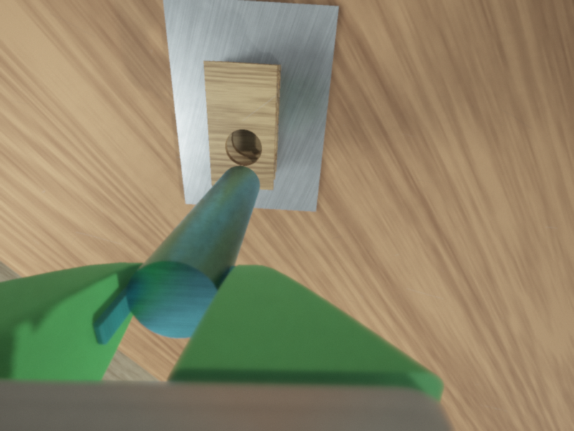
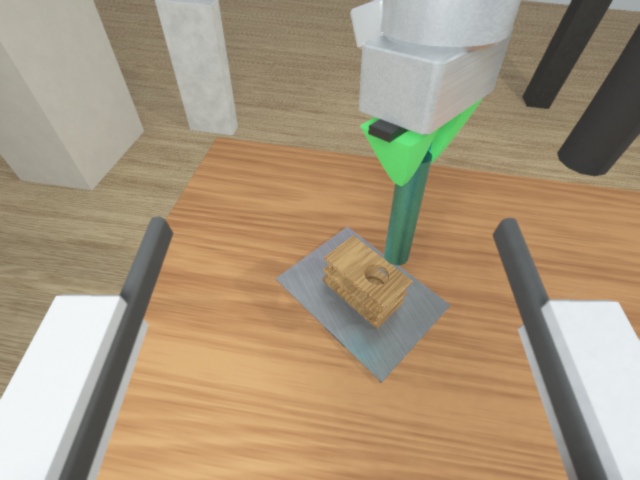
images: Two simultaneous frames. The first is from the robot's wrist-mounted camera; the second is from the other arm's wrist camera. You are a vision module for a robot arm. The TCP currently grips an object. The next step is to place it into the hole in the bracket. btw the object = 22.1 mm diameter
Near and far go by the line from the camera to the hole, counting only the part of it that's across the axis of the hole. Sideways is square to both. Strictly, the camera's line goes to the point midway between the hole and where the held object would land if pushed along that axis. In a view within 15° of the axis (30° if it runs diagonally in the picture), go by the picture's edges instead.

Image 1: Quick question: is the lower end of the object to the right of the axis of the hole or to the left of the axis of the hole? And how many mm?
8.6 mm right

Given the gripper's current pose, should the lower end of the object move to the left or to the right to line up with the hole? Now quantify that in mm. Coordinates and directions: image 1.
8.6 mm left

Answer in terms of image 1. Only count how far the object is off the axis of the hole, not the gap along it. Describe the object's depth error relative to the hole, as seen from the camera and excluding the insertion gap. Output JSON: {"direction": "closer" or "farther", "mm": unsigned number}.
{"direction": "farther", "mm": 8.2}

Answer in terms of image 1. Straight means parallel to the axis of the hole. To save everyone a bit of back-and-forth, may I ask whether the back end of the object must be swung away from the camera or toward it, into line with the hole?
Away

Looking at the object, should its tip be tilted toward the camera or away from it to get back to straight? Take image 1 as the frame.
toward
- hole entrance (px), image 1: (243, 148)
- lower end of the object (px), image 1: (240, 185)
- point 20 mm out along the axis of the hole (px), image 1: (238, 156)
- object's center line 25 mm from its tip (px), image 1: (232, 198)
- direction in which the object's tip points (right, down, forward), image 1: [0.01, -0.35, 0.94]
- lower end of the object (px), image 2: (396, 256)
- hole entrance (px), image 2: (376, 274)
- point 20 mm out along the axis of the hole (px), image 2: (380, 262)
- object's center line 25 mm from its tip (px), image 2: (400, 236)
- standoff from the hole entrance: 37.2 mm
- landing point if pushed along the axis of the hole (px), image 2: (388, 279)
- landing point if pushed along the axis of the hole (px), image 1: (249, 164)
